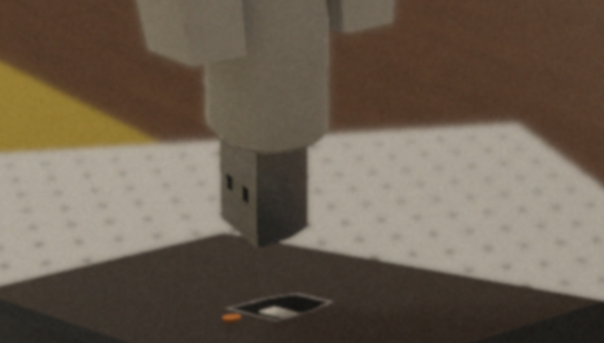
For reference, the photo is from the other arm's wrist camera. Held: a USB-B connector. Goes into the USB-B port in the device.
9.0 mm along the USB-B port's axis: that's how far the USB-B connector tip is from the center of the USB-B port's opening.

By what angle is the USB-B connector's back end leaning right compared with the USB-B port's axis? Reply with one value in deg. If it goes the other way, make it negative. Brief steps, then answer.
Leading end at [266, 226]
20 mm back along its center line: [265, 60]
If it were straight, that would be at [245, 50]
The difference has a component of 18.7 px right
At about 9.2 px/mm, that's 18.7 / 9.2 = 2.0 mm
Its back end leans asin(2.0 / 20) = 6° that way, so its leading end points left
Answer: 6

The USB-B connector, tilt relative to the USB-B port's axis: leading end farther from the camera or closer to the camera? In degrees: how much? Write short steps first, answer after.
If it were straight, the USB-B connector would be seen about 79° from end-on
It's seen about 62° from end-on
Its back end leans 79 - 62 = 17° closer to the camera, so its leading end points farther from the camera
Answer: Farther, 17 degrees

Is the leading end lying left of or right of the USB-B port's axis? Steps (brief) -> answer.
Leading end at [266, 226], USB-B port at [282, 306]
Gap along the axis ≈ 9.0 mm
Pushed straight in, it lands at [276, 305]
Its miss has a component of 6.1 px left
Scale that way ≈ 8.95 px/mm
Offset = 6.1 / 8.95 = 0.7 mm
Answer: Left

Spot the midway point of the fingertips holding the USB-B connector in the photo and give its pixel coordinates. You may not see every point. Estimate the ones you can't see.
[270, 36]

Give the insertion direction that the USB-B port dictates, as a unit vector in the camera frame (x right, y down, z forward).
[0.13, 0.99, 0.06]

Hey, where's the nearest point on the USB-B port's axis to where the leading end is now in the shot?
[272, 227]
